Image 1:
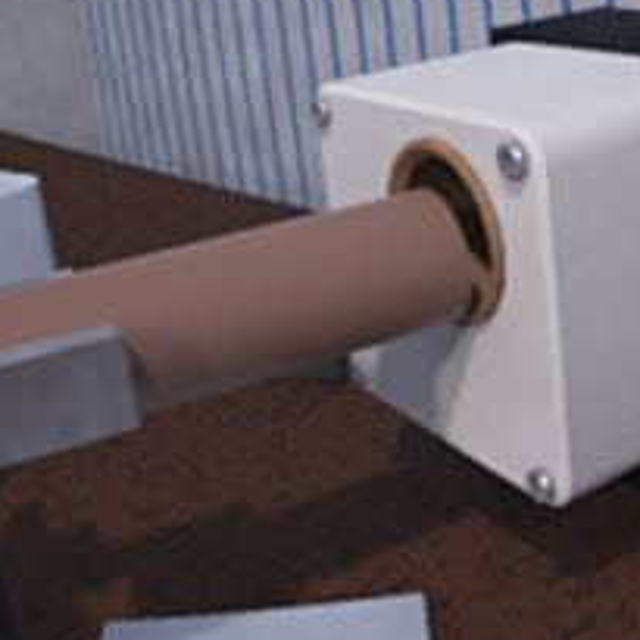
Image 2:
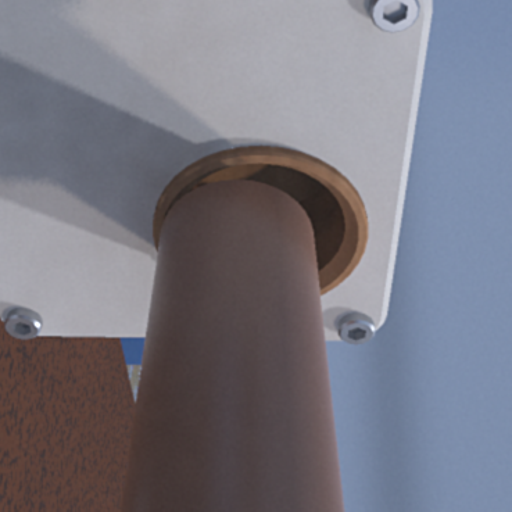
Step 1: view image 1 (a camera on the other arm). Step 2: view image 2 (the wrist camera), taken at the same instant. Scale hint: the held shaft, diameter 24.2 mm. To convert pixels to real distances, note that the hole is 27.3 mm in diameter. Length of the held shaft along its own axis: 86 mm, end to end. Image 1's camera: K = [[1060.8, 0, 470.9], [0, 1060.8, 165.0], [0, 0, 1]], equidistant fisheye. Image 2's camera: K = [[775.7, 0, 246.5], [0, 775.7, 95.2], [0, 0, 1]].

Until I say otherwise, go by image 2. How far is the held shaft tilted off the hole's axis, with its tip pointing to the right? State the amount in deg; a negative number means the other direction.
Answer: -1
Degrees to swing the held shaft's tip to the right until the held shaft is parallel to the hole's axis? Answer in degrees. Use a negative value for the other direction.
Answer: 1
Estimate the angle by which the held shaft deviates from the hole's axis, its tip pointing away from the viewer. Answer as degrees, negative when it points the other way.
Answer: 4
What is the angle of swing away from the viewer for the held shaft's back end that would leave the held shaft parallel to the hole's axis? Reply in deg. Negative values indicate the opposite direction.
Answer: 4
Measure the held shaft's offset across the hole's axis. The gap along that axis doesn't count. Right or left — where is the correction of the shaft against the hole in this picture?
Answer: Right
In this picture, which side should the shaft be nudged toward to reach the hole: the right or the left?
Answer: It should be nudged toward the right.
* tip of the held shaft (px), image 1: (434, 255)
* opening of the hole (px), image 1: (437, 234)
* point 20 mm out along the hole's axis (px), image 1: (338, 267)
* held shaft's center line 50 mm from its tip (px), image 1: (161, 330)
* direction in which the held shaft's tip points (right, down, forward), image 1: [0.85, -0.20, 0.49]
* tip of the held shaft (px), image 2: (237, 241)
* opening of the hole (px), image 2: (260, 238)
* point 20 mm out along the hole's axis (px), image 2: (259, 341)
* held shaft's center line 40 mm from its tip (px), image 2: (233, 477)
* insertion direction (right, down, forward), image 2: [0.02, -0.56, 0.83]
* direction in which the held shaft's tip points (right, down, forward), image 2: [0.00, -0.50, 0.86]
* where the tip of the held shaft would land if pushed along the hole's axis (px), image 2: (237, 237)
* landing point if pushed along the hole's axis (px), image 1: (439, 254)
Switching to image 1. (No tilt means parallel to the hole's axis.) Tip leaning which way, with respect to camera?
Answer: Toward the camera.
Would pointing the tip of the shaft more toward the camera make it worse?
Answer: Yes
